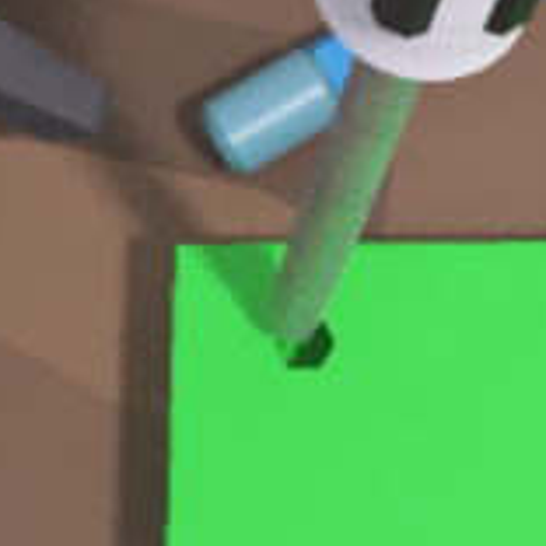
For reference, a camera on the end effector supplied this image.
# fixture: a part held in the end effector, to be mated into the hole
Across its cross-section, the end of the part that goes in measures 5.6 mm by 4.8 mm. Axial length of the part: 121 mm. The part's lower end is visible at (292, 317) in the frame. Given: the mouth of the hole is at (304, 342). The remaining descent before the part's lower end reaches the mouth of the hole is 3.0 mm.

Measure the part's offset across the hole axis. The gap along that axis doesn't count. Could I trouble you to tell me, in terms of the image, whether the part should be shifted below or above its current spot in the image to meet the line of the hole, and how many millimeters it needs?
Below, 1.7 mm
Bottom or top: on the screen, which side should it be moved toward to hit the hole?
bottom
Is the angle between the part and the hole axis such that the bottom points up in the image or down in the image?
down
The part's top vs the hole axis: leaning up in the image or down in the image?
up
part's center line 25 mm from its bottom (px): (332, 212)
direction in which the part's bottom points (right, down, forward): [-0.22, 0.38, 0.90]
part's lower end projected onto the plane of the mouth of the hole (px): (295, 324)
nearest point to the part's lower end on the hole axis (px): (302, 335)
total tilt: 15°
